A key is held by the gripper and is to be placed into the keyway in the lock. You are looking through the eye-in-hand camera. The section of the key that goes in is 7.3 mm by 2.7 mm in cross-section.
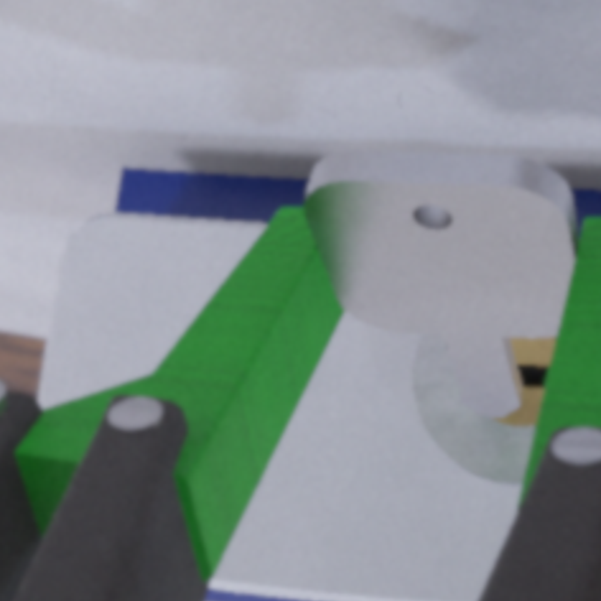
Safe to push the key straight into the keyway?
No. Tilt the key's tail end 20 degrees down in the image, pivoting on its tip. Shift the key 2 mm right and 6 mm up in the image. Then slide it straight in.
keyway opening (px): (520, 375)
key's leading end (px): (494, 407)
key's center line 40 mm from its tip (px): (436, 205)
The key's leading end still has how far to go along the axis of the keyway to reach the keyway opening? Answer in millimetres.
Can't tell exactly from nearly end-on: probably 0 to 17 mm. A side view would settle it.
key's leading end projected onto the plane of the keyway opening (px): (505, 418)
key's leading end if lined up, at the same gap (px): (510, 362)
